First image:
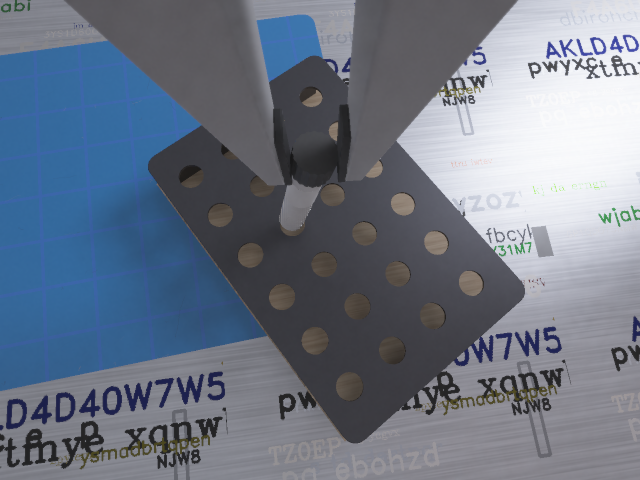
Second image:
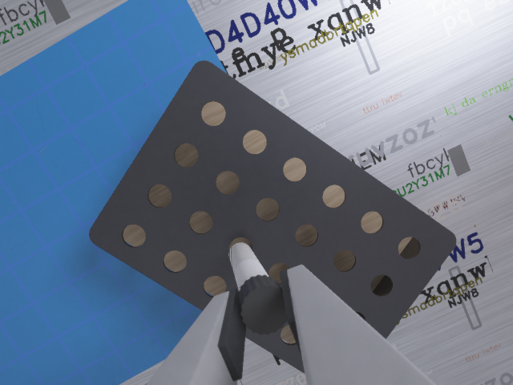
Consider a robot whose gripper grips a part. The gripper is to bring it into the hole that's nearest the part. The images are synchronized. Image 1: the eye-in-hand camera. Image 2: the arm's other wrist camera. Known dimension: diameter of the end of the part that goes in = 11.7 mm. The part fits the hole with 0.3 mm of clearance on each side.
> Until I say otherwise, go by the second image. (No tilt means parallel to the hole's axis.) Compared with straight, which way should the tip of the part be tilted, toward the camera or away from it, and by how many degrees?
Toward the camera, 4°
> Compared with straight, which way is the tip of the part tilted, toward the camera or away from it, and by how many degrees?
Away from the camera, 4°
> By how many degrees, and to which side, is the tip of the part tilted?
7° to the left
